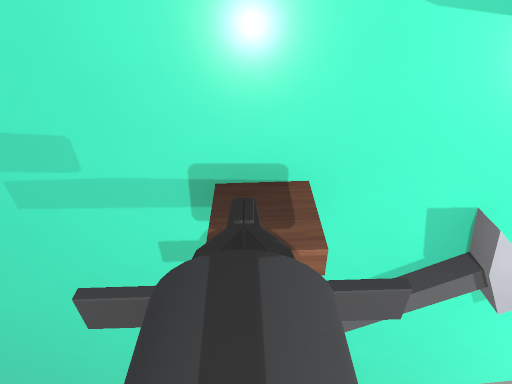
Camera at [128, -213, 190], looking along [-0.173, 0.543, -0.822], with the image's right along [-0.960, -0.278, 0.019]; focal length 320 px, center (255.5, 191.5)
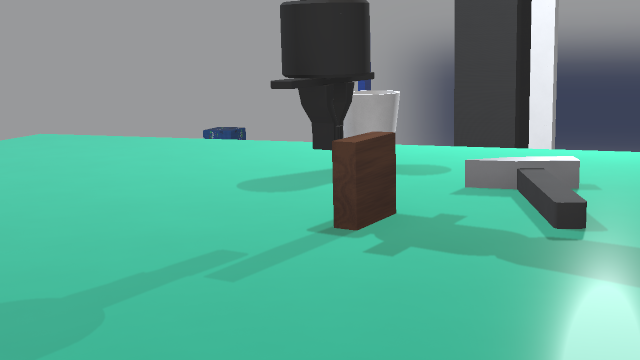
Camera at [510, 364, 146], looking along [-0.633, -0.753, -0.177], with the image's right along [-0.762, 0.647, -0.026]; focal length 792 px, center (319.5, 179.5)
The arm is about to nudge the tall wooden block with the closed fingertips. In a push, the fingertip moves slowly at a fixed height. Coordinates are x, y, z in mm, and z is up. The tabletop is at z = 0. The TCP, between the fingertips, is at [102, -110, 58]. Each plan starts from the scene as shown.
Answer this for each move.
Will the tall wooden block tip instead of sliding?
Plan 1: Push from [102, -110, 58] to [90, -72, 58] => Yes.
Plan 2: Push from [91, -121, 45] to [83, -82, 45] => Yes.
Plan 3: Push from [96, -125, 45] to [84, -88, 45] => Yes.
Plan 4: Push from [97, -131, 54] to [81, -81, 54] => Yes.
